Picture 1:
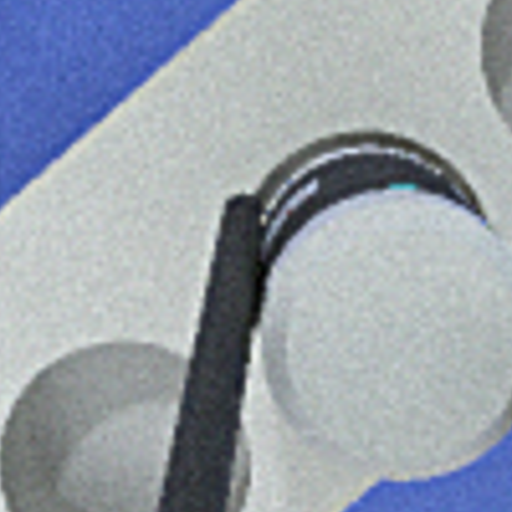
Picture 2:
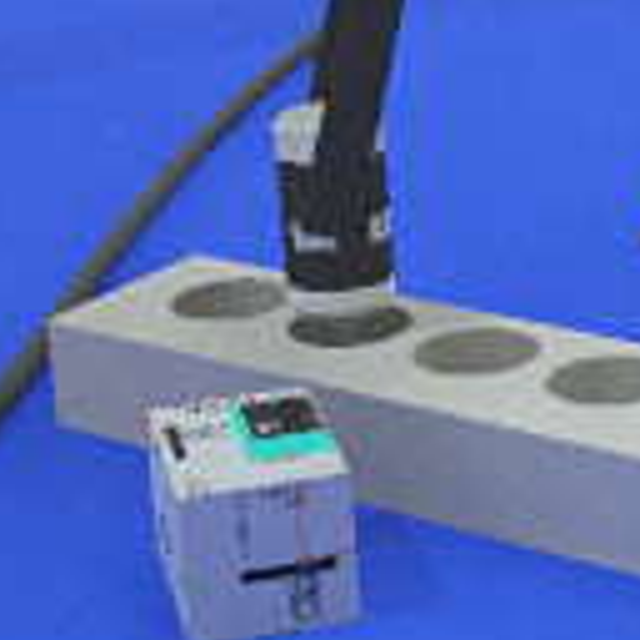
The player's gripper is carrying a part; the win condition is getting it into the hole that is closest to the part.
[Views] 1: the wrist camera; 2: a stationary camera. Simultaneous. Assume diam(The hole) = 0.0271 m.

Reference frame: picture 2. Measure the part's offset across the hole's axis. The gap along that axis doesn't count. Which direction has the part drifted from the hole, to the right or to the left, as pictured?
It has drifted to the left.
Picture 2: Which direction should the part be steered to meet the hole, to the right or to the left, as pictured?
It should be steered to the right.
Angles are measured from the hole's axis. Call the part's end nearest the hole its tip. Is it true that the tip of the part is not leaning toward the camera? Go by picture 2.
No
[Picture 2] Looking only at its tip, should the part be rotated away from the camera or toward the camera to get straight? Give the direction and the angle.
Away from the camera, 4°
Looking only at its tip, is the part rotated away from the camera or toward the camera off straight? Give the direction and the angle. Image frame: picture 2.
Toward the camera, 4°
